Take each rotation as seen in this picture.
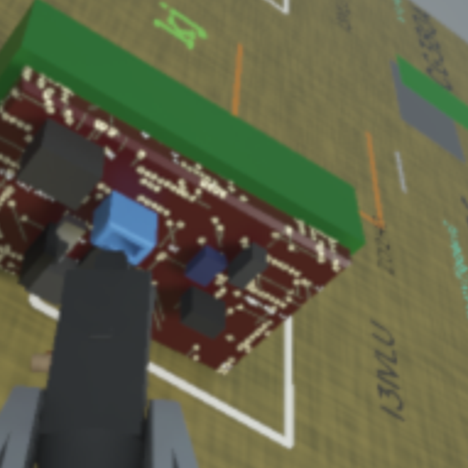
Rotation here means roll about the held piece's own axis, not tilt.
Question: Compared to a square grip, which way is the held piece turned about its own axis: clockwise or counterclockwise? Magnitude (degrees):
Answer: Counterclockwise, 8 degrees
